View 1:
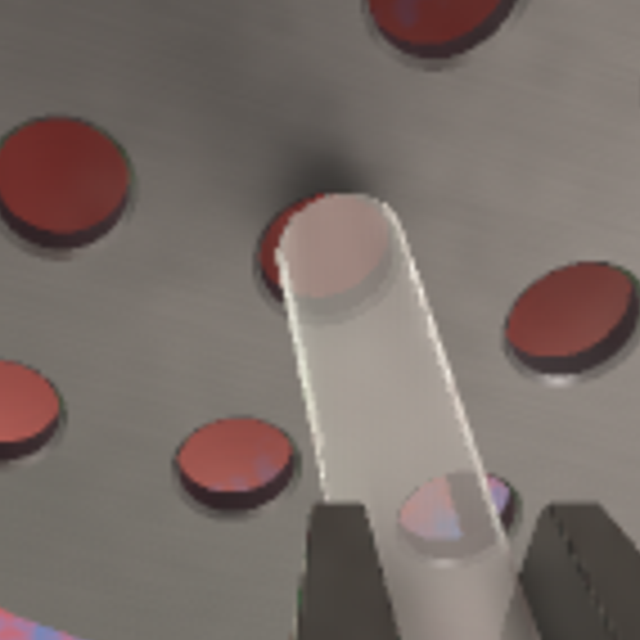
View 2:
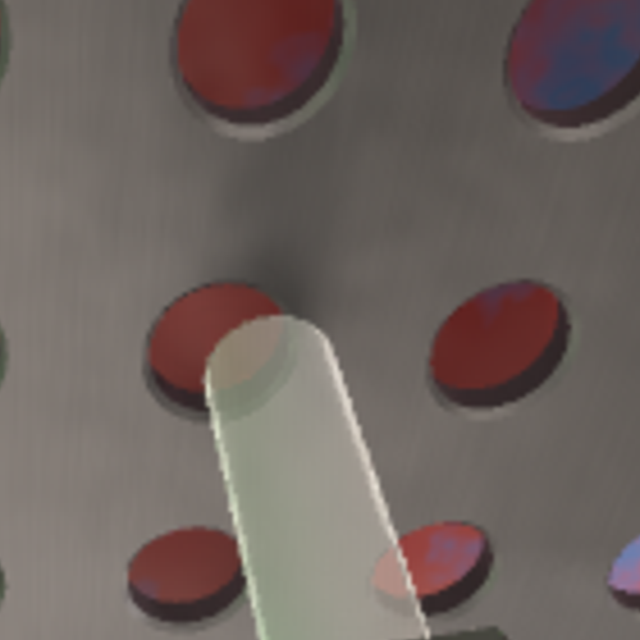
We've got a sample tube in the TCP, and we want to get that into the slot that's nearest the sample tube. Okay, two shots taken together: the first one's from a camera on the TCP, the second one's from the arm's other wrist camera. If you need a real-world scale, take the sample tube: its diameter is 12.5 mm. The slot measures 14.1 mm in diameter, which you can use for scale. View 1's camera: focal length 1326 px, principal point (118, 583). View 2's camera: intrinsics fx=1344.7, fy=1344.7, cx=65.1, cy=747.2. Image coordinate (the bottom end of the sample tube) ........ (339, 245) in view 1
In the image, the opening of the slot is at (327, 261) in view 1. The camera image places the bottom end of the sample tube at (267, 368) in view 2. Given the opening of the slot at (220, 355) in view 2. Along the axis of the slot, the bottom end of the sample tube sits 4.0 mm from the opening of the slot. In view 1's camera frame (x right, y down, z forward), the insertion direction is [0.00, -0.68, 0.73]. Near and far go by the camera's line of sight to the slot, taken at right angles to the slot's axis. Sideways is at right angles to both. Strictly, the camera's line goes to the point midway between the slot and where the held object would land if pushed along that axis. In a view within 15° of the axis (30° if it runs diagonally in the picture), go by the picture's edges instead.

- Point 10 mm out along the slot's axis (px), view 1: (339, 311)
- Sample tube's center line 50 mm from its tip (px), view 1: (433, 601)
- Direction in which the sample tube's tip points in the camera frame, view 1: [-0.02, -0.70, 0.71]
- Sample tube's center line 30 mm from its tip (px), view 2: (324, 573)
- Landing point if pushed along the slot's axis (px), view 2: (260, 347)
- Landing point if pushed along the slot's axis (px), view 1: (334, 226)
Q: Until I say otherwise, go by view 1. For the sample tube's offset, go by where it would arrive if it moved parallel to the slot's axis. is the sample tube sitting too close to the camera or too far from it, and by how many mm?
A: too close to the camera, 3.7 mm
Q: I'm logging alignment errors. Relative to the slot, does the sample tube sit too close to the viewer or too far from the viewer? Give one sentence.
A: It sits too close to the viewer.
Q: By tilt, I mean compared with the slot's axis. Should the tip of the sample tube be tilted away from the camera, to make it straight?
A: Yes
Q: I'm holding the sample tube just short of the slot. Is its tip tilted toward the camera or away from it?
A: Toward the camera.
